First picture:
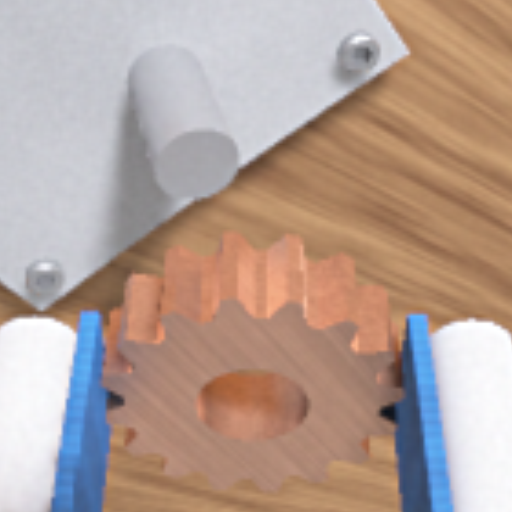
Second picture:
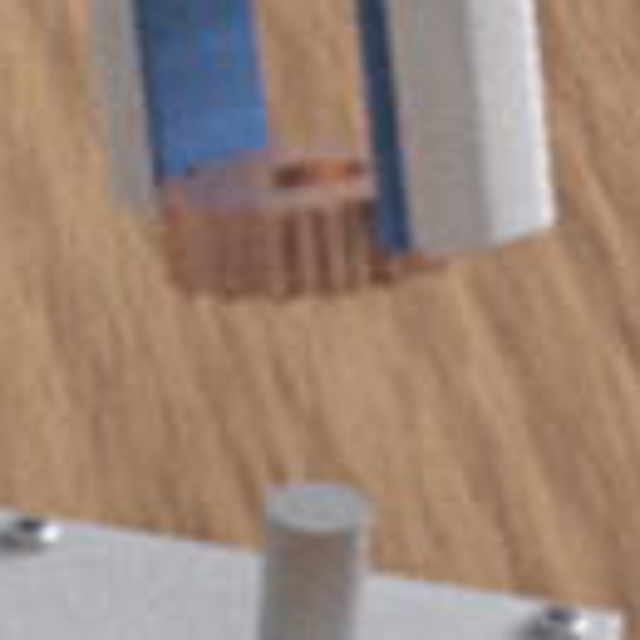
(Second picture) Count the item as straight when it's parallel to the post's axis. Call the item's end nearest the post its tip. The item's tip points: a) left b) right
b
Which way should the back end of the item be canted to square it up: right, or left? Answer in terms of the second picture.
It should be canted right.
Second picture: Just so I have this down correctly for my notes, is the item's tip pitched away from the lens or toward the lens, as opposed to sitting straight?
Toward
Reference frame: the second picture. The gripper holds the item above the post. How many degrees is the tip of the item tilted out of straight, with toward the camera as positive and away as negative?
+10°
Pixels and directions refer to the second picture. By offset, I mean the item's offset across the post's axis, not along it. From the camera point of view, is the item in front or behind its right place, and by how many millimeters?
In front, 1 mm
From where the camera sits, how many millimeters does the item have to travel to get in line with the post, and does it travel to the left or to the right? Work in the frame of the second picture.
2 mm, to the right
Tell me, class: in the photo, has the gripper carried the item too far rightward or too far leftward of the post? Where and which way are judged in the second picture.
It has carried it too far leftward.
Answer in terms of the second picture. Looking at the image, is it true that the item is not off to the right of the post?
Yes
